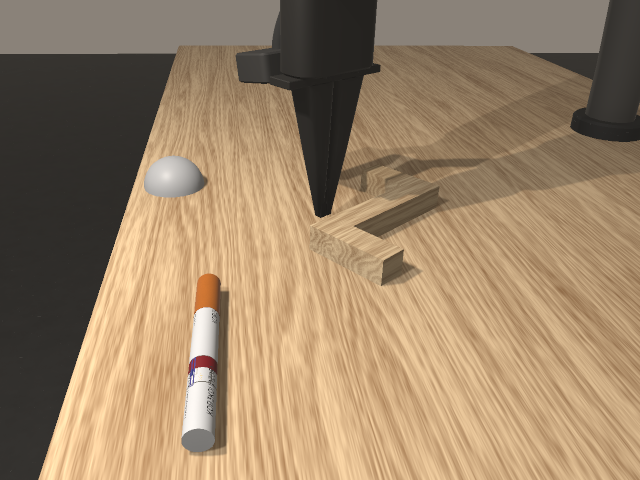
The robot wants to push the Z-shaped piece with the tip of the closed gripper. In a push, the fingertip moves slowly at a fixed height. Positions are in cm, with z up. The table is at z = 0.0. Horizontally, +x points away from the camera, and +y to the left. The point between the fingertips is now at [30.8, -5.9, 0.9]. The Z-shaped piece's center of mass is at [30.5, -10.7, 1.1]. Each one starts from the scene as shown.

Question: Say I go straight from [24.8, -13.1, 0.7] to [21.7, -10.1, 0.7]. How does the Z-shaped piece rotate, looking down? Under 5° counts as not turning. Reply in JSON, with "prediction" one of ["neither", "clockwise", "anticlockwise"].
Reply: {"prediction": "clockwise"}

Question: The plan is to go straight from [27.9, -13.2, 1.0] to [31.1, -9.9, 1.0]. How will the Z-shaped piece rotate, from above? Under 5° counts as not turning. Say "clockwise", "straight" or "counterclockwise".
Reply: straight

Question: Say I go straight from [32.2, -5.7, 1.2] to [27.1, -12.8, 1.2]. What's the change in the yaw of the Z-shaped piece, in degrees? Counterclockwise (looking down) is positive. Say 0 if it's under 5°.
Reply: 30

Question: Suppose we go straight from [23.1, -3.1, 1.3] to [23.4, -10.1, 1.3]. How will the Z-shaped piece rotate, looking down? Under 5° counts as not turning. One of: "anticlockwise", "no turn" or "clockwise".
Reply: anticlockwise

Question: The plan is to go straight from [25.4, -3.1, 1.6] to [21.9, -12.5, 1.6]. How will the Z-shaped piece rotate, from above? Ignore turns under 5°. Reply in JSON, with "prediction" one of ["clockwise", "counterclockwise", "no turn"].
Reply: {"prediction": "counterclockwise"}

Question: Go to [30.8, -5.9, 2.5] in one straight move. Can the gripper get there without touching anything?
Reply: Yes.

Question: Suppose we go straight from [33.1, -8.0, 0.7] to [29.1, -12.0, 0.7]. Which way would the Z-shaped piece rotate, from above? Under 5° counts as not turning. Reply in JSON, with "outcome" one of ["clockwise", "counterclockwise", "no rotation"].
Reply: {"outcome": "no rotation"}

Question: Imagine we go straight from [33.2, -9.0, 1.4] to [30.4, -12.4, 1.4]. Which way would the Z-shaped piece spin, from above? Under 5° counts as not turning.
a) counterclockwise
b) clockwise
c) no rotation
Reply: b

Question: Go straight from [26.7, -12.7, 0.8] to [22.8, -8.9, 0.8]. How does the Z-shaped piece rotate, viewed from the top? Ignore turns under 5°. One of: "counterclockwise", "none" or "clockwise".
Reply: clockwise

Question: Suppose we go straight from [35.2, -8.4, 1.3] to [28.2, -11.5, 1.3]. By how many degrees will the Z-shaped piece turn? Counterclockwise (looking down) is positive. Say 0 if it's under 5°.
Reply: 0

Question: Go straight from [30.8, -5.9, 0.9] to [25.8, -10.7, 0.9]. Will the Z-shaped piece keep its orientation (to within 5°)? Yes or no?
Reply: No

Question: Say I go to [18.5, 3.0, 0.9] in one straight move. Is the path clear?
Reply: No.

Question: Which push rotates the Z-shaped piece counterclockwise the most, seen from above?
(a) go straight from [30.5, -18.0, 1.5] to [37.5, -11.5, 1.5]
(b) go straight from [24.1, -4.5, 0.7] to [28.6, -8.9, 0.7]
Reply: (a)

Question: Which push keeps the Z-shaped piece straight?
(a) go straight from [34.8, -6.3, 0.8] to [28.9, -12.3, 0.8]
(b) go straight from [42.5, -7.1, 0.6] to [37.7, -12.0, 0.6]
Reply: (a)

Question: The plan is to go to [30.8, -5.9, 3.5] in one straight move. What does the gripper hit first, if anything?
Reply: Nothing
